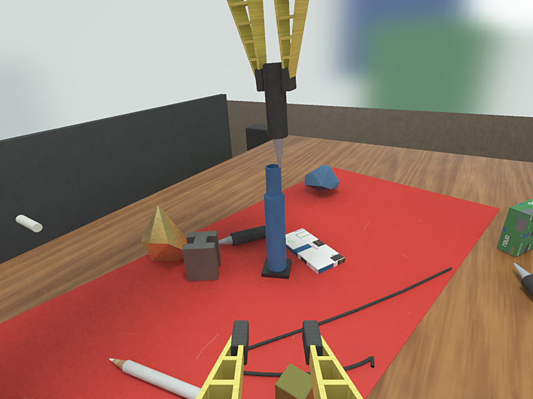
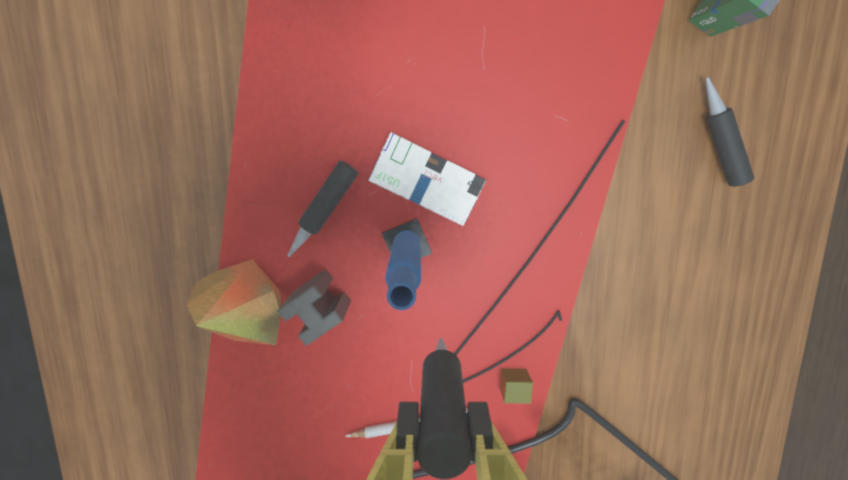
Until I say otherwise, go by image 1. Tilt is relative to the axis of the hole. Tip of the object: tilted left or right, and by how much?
Right by 2°

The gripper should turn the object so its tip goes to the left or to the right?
So the tip goes to the left.

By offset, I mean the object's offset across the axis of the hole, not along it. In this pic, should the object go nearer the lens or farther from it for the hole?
Farther

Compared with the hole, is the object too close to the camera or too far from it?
Too close

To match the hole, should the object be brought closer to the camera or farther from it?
Farther

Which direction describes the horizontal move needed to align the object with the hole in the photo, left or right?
Left

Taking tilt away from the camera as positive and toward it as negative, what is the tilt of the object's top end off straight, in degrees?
+2°

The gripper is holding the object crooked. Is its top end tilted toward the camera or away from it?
away
